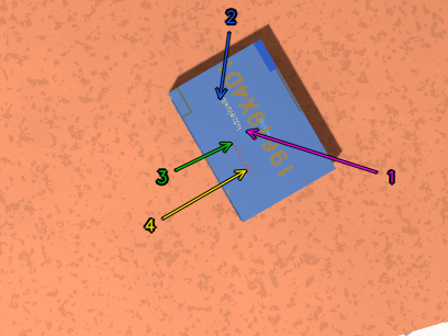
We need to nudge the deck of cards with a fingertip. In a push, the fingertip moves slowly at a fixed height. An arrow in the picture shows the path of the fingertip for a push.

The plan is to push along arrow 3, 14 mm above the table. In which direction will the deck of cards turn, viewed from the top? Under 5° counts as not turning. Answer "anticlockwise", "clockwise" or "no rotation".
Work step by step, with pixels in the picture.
The push goes from (175, 170) to (230, 143).
In the picture, it goes mostly right.
The center of mass is at (250, 130).
The push's line passes through the center of mass.
Pushing right, through the center of mass, slides it with almost no turn.
Answer: no rotation
